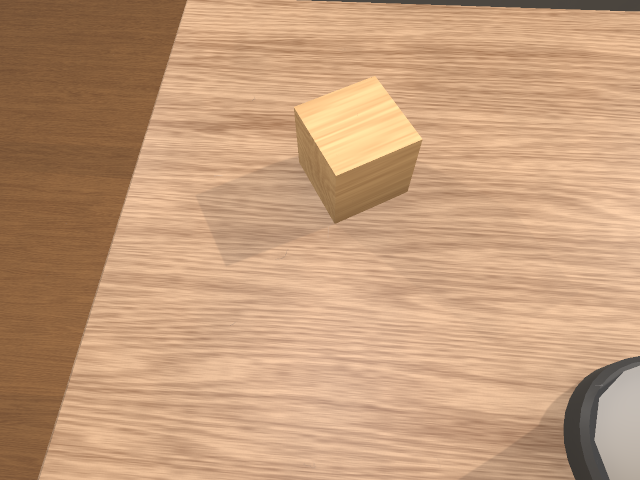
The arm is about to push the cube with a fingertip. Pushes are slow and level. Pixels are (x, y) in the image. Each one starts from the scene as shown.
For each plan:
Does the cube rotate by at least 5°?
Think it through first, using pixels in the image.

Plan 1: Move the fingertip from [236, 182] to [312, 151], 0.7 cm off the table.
Center of mass: [354, 152]
Looking along the push, its line passes 2.6 cm left of the center of mass.
Pushing on the left turns it clockwise.
Answer: Yes

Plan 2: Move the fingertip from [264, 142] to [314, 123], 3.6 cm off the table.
Center of mass: [354, 152]
Looking along the push, its line passes 2.6 cm left of the center of mass.
Pushing on the left turns it clockwise.
Answer: Yes
